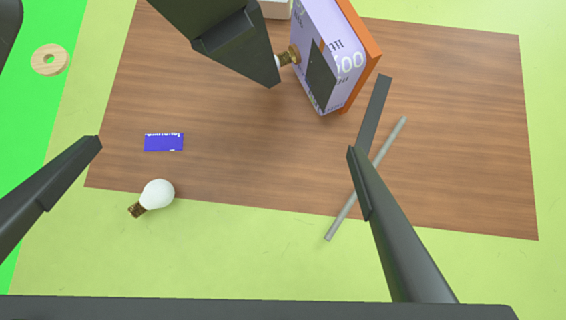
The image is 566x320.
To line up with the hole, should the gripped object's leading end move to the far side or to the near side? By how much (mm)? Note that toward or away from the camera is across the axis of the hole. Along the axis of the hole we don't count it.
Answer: Hard to tell from this view: somewhere between 6.0 mm to the near side and 7.0 mm to the far side. A closer look or another angle would help.

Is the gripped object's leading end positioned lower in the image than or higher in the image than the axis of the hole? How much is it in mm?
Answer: 0.0 mm

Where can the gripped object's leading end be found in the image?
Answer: x=289, y=56

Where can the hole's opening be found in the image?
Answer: x=292, y=55

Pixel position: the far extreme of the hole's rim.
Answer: x=290, y=56

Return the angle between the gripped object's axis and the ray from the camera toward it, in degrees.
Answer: 73.8°

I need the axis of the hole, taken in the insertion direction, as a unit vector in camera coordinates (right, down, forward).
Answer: [0.90, -0.42, 0.12]

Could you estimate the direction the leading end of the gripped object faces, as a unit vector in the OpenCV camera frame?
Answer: [0.90, -0.42, 0.12]

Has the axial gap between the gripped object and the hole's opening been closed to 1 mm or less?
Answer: No

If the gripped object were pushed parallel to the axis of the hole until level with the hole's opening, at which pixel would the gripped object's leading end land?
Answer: x=292, y=55
